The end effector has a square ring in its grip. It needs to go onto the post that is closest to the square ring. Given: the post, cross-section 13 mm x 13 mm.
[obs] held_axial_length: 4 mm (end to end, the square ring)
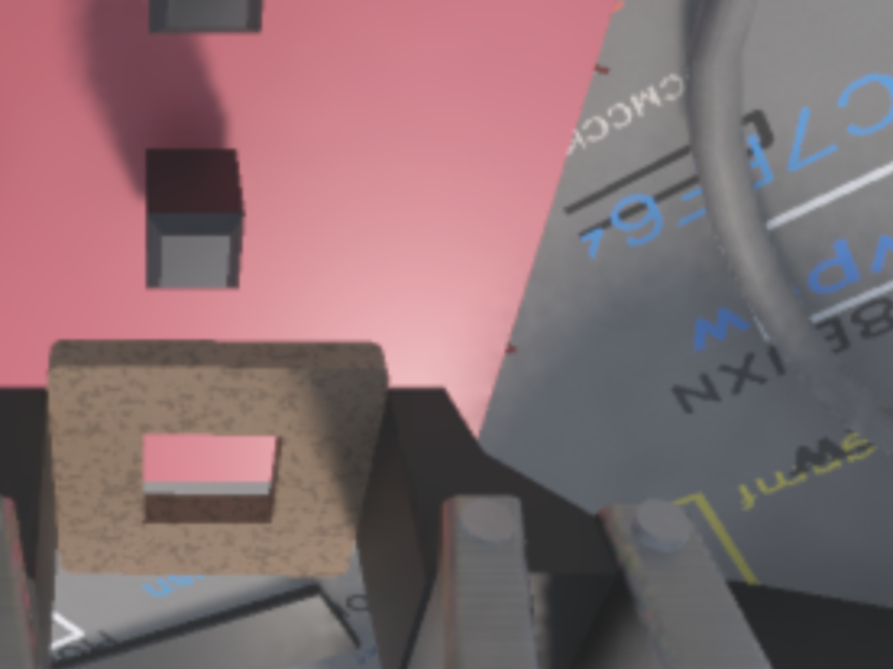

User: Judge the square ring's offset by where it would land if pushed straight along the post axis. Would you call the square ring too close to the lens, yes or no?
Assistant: Yes
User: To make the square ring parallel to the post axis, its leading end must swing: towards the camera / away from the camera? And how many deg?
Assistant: towards, 0.6°
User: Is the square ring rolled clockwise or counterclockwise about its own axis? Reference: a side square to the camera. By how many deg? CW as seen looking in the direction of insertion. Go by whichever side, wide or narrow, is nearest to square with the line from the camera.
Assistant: clockwise, 4.8°
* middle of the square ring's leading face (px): (208, 451)
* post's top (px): (194, 262)
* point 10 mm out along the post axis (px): (198, 310)
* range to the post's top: 15.0 cm
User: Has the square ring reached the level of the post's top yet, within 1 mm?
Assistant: no
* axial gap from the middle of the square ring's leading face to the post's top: 35 mm
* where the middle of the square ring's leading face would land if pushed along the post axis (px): (195, 253)
